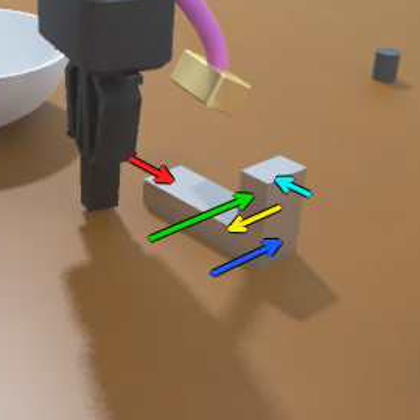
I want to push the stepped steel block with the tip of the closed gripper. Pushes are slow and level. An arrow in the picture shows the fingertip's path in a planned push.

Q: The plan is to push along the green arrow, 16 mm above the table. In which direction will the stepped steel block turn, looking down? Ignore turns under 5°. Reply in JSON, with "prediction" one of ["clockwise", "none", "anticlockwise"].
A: {"prediction": "clockwise"}
